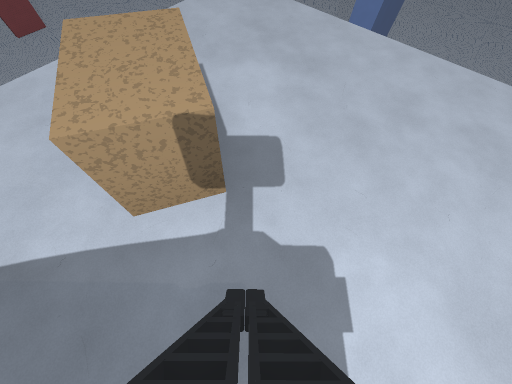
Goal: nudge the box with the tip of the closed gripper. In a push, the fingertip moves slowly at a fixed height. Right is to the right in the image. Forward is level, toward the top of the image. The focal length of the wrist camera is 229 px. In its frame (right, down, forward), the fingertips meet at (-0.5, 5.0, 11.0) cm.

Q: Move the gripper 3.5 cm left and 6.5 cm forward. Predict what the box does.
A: It slides along with almost no turn.
